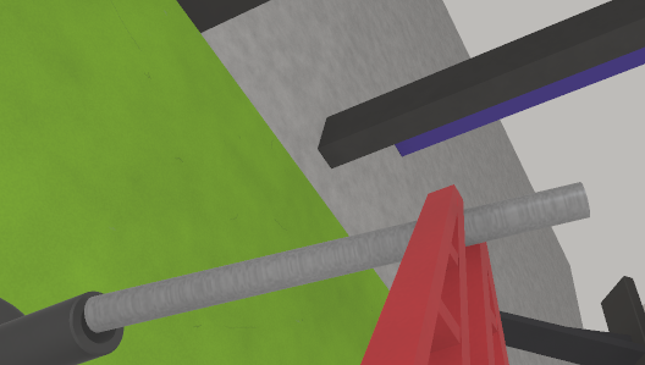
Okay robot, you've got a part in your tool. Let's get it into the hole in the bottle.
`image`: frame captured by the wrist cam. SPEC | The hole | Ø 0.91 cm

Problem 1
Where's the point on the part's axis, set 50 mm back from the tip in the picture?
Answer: (323, 260)
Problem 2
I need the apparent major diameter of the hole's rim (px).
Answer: 42 px
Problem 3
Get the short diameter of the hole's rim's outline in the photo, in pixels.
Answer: 34 px
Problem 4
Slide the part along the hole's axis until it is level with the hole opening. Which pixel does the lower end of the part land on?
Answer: (91, 315)
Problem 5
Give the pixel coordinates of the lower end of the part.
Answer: (95, 314)
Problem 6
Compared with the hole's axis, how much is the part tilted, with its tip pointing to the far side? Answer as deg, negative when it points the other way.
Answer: -12.7
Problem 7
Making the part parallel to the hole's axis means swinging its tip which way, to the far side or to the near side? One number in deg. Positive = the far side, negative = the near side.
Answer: 12.7
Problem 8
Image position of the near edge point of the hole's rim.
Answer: (82, 328)
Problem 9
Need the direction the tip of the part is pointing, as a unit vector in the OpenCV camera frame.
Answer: [-0.97, 0.23, 0.02]
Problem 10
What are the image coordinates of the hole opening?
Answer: (99, 322)
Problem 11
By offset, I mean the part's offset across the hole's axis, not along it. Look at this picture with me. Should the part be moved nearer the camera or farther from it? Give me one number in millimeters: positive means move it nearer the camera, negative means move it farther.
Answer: -1.3 mm
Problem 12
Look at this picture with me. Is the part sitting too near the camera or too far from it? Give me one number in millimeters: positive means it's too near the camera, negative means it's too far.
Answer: +1.3 mm
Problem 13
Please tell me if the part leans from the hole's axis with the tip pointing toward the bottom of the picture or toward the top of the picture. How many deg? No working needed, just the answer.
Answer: up, 6.6°
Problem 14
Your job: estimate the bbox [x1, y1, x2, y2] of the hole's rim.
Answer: [81, 301, 116, 343]
